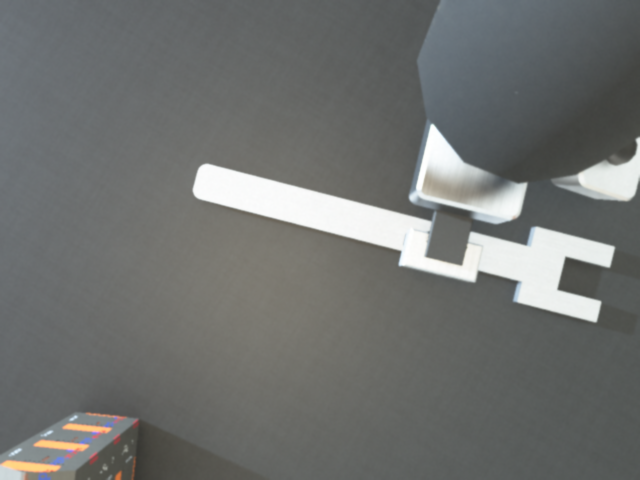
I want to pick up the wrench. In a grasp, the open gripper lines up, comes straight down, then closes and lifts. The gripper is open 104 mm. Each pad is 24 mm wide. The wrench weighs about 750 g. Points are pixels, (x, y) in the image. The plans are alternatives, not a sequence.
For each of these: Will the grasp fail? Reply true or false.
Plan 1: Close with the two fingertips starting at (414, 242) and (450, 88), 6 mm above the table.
true
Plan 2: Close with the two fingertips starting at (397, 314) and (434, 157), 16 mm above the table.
true
